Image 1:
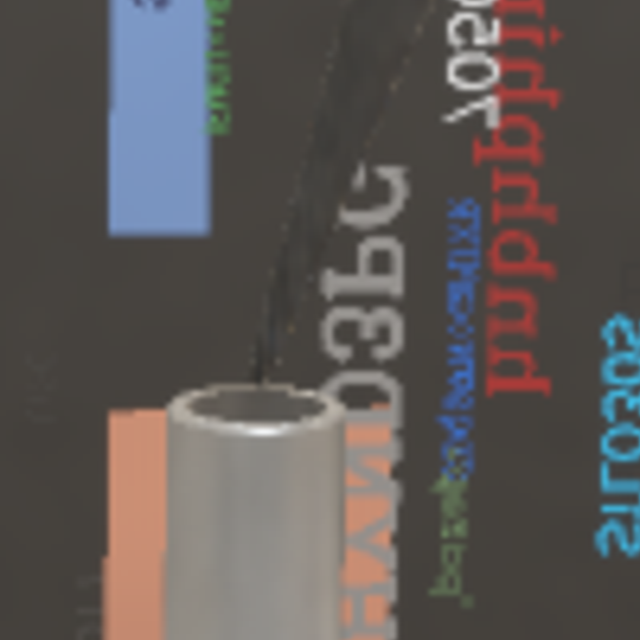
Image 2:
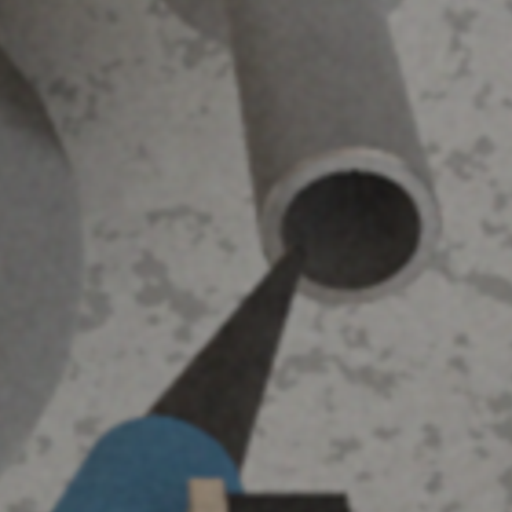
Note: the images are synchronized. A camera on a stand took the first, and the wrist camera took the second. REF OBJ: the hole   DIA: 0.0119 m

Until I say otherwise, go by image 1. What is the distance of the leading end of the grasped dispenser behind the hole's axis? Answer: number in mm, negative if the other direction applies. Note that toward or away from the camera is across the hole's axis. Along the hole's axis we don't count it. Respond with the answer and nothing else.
5.0
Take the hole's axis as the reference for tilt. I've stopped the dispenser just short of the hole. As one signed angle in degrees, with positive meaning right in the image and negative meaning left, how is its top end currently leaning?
18°
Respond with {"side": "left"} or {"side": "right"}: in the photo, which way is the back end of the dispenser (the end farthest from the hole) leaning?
{"side": "right"}
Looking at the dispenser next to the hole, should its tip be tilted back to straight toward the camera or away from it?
Its tip should be tilted back away from the camera.
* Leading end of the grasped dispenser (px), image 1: (254,387)
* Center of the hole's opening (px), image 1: (256,406)
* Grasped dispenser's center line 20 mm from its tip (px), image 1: (329,170)
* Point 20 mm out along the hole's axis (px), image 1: (259,179)
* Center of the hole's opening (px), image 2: (351,230)
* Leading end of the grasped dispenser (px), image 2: (296,254)
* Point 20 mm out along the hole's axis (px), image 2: (383,380)
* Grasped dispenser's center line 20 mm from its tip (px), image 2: (245,346)
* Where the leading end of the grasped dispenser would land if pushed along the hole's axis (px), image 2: (295,251)
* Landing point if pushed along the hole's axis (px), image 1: (254,392)
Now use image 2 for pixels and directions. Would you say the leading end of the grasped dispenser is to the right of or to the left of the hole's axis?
Left
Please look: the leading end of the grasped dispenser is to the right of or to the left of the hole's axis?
Left
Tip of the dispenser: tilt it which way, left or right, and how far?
14° to the left
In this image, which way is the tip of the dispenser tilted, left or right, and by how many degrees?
Right, 14 degrees
